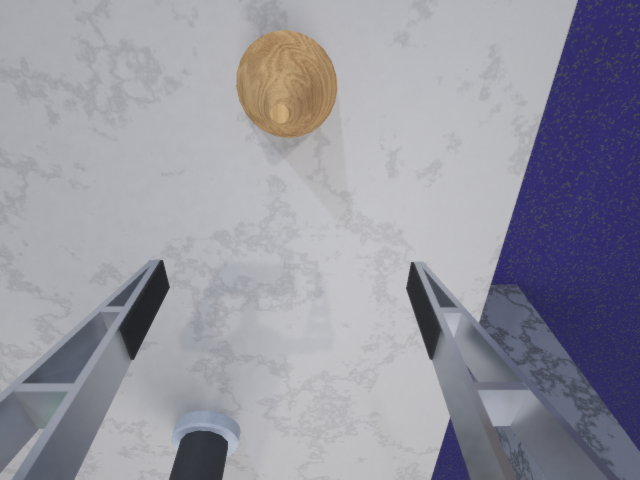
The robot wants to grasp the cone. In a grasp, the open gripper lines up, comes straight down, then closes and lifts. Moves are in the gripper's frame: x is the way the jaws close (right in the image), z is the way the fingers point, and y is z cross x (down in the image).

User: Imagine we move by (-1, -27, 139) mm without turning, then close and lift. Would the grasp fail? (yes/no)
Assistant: no

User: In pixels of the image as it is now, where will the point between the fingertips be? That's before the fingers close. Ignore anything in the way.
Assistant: (296, 105)
